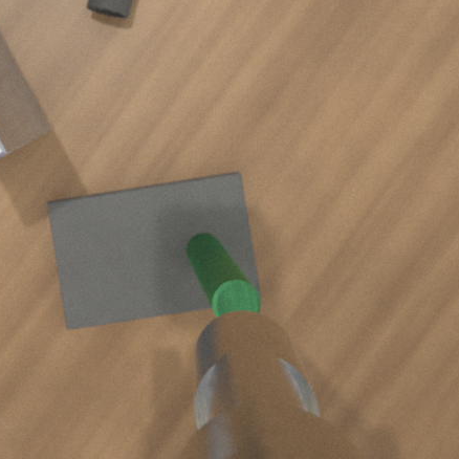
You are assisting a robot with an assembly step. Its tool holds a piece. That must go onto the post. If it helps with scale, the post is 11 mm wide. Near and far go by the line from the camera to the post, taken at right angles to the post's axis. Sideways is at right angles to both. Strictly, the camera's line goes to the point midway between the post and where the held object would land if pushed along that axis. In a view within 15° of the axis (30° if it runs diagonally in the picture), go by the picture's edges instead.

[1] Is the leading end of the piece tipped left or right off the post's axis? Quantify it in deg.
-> Right, 7 deg
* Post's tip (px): (237, 305)
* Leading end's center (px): (245, 361)
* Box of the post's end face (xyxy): [216, 284, 257, 326]
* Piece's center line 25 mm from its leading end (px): (261, 439)
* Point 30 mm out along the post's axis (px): (273, 365)
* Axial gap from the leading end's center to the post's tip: 25.4 mm
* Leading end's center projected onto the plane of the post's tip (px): (220, 311)
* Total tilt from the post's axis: 8 deg
